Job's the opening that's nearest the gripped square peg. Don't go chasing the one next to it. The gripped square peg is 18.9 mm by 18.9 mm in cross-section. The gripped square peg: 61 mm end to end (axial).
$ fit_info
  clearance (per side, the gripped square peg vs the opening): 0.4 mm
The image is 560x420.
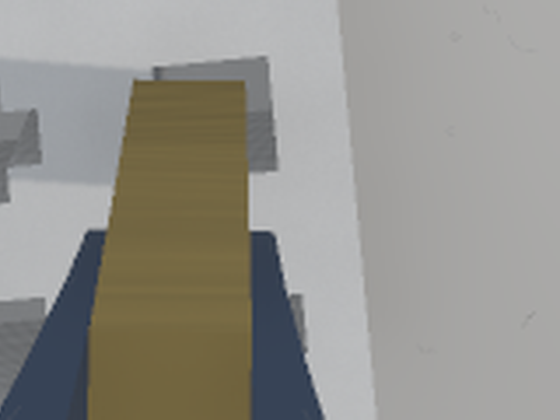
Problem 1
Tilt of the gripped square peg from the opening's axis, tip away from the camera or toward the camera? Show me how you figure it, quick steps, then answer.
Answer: If it were straight, the gripped square peg would be seen about 26° from end-on
It's seen about 29° from end-on
Its back end leans 29 - 26 = 3° away from the camera, so its tip points toward the camera
Answer: toward
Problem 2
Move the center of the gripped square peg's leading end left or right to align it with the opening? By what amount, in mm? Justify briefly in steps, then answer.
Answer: Tip at (188, 134), opening at (215, 119)
Gap along the axis ≈ 0.6 mm
Pushed straight in, it lands at (188, 133)
Its miss has a component of 25.7 px left
Scale that way ≈ 5.9 px/mm
Offset = 25.7 / 5.9 = 4.4 mm
Answer: right, 4.4 mm
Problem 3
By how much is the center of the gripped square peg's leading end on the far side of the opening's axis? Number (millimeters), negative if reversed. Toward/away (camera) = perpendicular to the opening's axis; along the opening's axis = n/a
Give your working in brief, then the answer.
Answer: Tip at (188, 134), opening at (215, 119)
Gap along the axis ≈ 0.6 mm
Pushed straight in, it lands at (188, 133)
Its miss has a component of 15.6 px away from the camera
Scale that way ≈ 5.87 px/mm
Offset = 15.6 / 5.87 = 2.7 mm
Answer: 2.7
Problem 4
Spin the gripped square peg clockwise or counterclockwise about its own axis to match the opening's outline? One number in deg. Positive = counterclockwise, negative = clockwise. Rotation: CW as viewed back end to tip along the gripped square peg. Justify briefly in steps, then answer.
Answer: Across its tip, its midline runs from (132, 134) to (244, 135)
Matched to the opening, that would run from (132, 140) to (244, 129)
So it's rolled about 7° clockwise
Answer: 7
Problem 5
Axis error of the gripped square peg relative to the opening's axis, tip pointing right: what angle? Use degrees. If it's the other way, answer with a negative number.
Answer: -1
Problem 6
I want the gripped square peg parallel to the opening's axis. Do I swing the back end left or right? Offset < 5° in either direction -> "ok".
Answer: ok
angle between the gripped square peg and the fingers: 2°
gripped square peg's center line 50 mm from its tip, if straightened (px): (170, 328)
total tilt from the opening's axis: 2°
